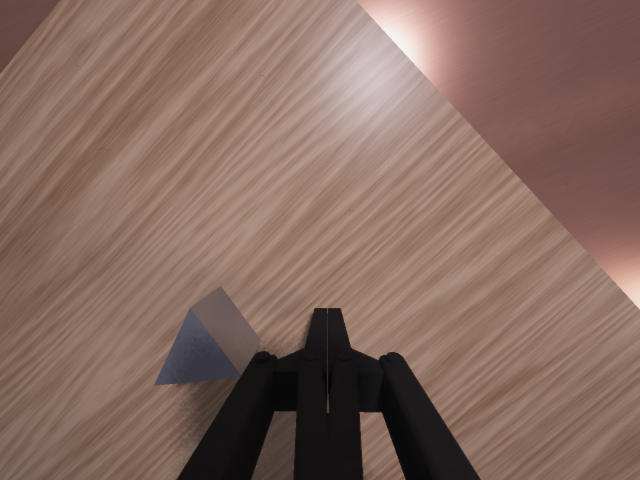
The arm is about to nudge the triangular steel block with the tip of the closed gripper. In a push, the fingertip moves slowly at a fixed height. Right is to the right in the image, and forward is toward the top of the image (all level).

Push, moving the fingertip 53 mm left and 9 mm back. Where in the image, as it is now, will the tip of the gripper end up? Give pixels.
(217, 337)

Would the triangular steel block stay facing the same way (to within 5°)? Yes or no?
No
